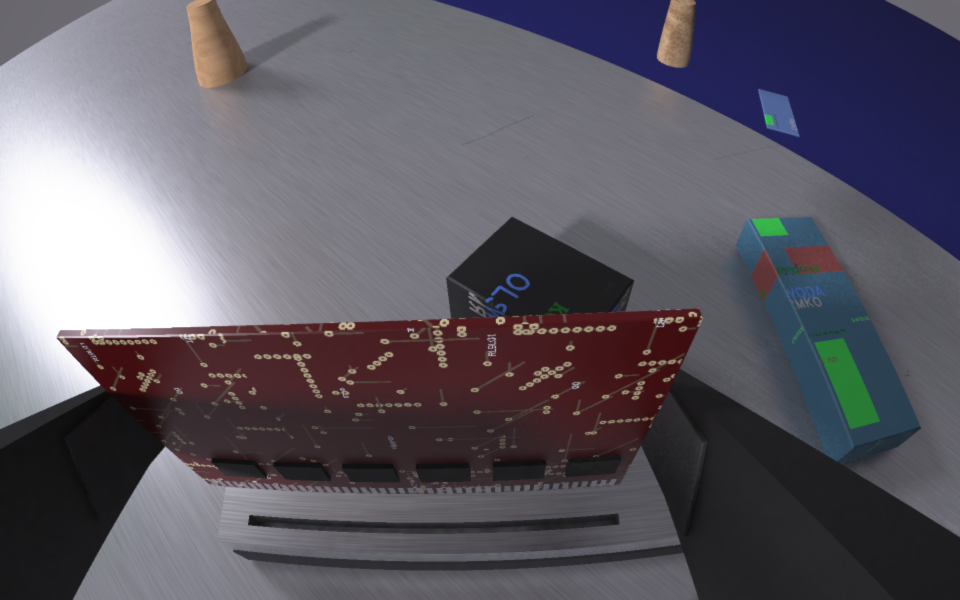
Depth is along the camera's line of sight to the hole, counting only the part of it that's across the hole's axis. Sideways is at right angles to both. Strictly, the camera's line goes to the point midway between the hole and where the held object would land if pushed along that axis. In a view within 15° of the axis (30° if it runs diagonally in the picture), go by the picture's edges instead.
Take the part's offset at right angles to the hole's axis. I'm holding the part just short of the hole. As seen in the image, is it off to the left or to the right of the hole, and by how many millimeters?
To the left, 0.9 mm
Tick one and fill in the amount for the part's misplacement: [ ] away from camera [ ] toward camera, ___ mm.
Away from camera, 4.5 mm
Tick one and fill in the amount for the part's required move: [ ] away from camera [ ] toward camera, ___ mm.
Toward camera, 4.5 mm
